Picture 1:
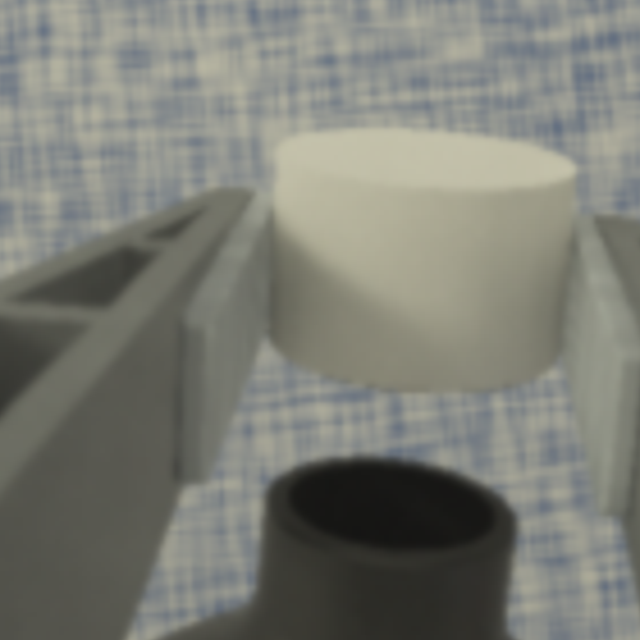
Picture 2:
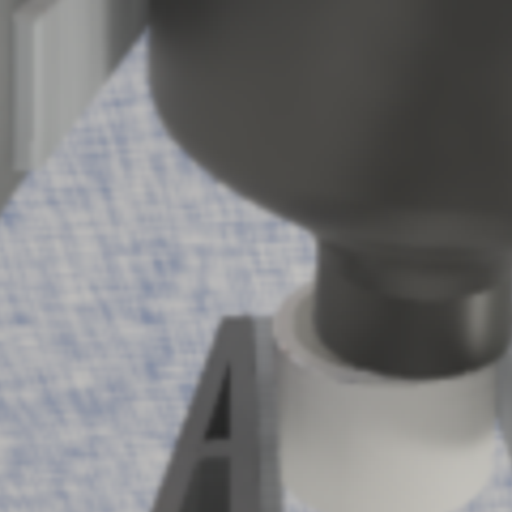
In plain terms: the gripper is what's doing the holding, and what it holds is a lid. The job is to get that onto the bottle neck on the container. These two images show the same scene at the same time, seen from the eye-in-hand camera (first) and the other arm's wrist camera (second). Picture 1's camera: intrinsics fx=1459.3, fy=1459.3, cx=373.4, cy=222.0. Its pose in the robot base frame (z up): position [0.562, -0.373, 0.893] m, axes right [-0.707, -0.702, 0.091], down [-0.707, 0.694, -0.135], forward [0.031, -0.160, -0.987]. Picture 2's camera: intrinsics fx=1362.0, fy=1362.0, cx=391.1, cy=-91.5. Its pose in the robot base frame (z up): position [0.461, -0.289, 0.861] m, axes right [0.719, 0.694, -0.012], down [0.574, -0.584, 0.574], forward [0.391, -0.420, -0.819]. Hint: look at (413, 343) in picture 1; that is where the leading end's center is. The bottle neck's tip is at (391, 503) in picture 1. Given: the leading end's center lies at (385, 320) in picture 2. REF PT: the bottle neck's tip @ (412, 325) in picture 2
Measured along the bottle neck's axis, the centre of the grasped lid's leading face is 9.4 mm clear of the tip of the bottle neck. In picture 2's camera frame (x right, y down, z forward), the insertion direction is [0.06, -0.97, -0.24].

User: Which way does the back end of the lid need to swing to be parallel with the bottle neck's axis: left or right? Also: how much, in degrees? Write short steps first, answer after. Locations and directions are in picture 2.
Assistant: Leading end at (385, 320)
10 mm back along its center line: (384, 392)
If it were straight, that would be at (381, 391)
The difference has a component of 3.4 px right
At about 7.96 px/mm, that's 3.4 / 7.96 = 0.4 mm
Its back end leans asin(0.4 / 10) = 2° that way, so its leading end points left
Answer: left, 2°
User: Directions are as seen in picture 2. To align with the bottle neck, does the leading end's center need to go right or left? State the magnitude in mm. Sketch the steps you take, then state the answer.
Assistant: Leading end at (385, 320), bottle neck at (412, 325)
Gap along the axis ≈ 9.4 mm
Pushed straight on, it lands at (390, 251)
Its miss has a component of 26.9 px left
Scale that way ≈ 8.6 px/mm
Offset = 26.9 / 8.6 = 3.1 mm
Answer: right, 3.1 mm
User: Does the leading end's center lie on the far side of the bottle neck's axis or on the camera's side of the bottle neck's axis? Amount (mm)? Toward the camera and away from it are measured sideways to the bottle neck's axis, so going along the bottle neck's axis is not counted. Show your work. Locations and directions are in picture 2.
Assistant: Picture 2: leading end at (385, 320), bottle neck at (412, 325)
Picture 1: leading end at (413, 343), bottle neck at (391, 503)
Let g be the gap along the axis, d the offset away from picture 2's camera, and s the offset to the right in picture 2
s ≈ -3.1 mm
In picture 2 it looks -0.3 mm out along the axis: 0.86 g - 0.51 d - 0.01 s = -0.3
In picture 1 it looks 15.3 mm out along the axis: 0.92 g + 0.4 d - 0.07 s = 15.3
Solving: g = 9.3 mm, d = 16.3 mm
Answer: far side, 16.3 mm
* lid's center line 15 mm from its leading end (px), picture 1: (424, 192)
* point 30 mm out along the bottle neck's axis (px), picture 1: (430, 165)
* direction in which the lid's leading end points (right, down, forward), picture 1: [-0.06, 0.97, 0.24]
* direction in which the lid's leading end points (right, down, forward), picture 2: [0.02, -0.97, -0.23]
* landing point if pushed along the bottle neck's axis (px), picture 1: (402, 435)
